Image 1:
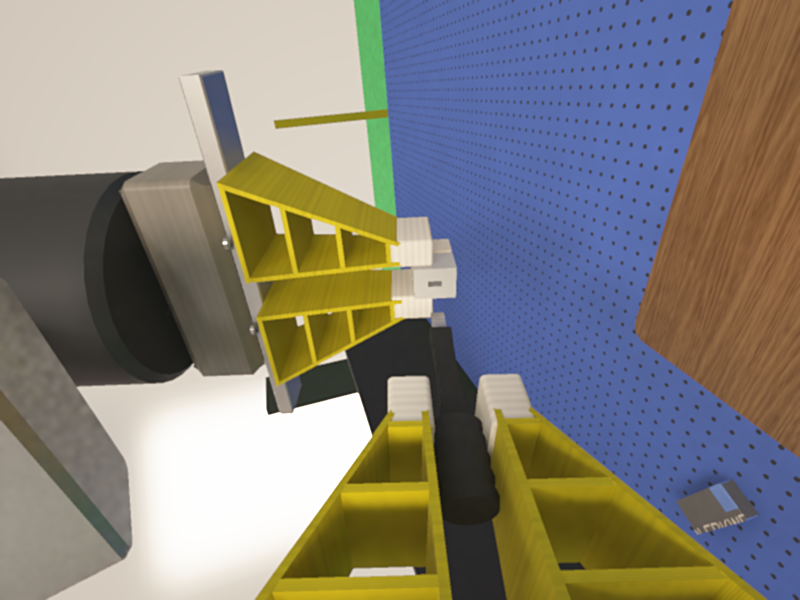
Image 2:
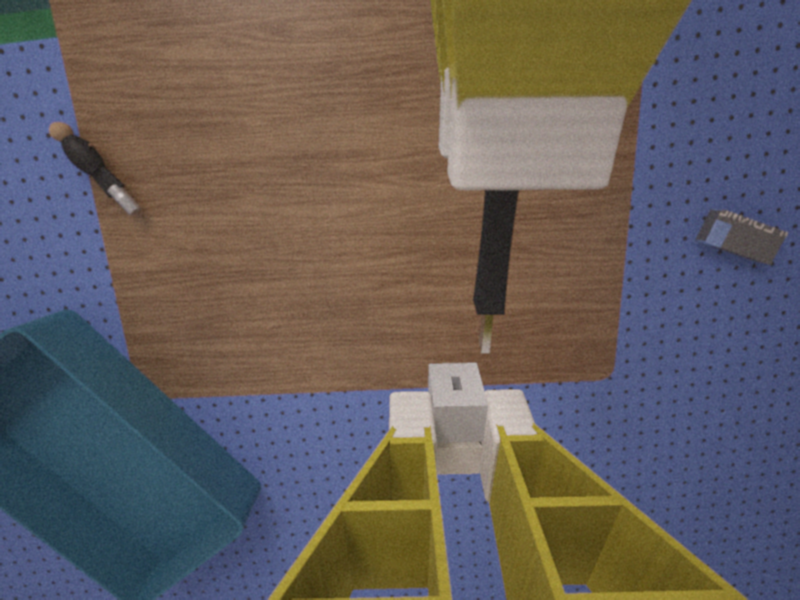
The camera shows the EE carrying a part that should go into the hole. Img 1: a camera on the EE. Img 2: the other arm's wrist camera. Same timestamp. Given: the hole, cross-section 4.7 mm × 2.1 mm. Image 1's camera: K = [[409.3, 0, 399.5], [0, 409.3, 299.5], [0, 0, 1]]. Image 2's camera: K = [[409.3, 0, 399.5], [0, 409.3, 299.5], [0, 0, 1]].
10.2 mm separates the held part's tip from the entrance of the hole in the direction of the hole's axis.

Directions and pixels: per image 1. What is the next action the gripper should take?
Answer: Move the part 1 mm to the right and 5 mm nearer to the camera. Then push it straight in.
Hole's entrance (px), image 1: [435, 283]
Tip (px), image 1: [437, 314]
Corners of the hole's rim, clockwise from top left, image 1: [427, 281], [442, 280], [442, 286], [427, 287]
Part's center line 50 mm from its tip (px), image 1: [459, 448]
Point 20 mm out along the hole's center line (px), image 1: [441, 319]
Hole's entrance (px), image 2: [456, 383]
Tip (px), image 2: [483, 347]
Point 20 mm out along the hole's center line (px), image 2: [462, 307]
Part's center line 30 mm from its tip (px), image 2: [499, 209]
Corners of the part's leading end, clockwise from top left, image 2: [478, 341], [485, 341], [489, 353], [481, 353]
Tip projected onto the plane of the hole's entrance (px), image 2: [479, 383]
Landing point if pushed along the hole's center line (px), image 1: [434, 296]
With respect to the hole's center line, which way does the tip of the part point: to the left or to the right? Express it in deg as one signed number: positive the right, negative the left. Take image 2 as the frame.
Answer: 0
